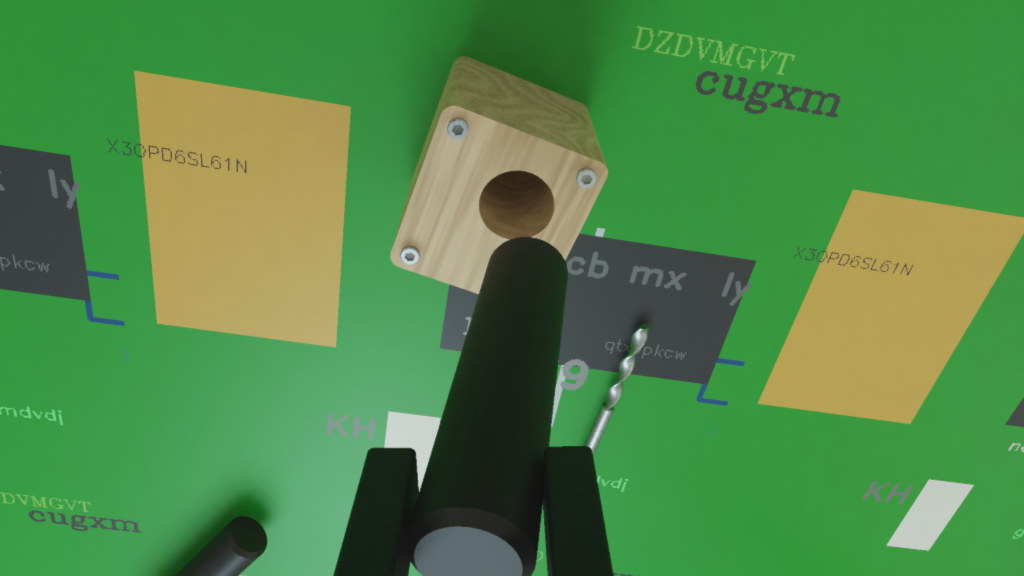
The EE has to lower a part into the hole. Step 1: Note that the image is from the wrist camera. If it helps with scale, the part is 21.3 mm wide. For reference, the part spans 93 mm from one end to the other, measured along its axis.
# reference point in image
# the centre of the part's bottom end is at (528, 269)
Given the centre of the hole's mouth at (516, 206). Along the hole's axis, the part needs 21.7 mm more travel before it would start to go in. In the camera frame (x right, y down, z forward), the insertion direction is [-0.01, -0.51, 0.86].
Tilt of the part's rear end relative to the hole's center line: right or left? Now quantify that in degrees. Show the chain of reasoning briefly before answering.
Tip at (528, 269)
50 mm back along its center line: (503, 389)
If it were straight, that would be at (535, 387)
The difference has a component of 31.7 px left
At about 4.83 px/mm, that's 31.7 / 4.83 = 6.6 mm
Its rear end leans asin(6.6 / 50) = 8° that way, so its tip points right
Final answer: Left, 8°
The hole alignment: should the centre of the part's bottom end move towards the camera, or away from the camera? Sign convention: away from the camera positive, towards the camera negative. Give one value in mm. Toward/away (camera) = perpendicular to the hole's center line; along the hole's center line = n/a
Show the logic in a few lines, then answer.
Tip at (528, 269), hole at (516, 206)
Gap along the axis ≈ 21.7 mm
Pushed straight in, it lands at (526, 232)
Its miss has a component of 26.7 px away from the camera
Scale that way ≈ 3.14 px/mm
Offset = 26.7 / 3.14 = 8.5 mm
Final answer: -8.5
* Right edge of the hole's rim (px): (554, 204)
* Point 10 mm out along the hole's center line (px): (517, 221)
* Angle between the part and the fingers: 10°
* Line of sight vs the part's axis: 31°
